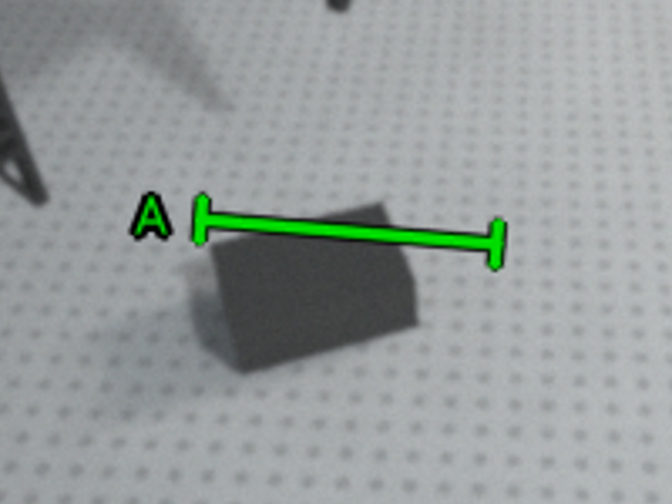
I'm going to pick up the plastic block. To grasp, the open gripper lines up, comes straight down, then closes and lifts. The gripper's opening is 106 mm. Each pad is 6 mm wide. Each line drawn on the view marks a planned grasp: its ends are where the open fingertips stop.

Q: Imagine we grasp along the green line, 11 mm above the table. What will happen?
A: It slips out as the fingers close.
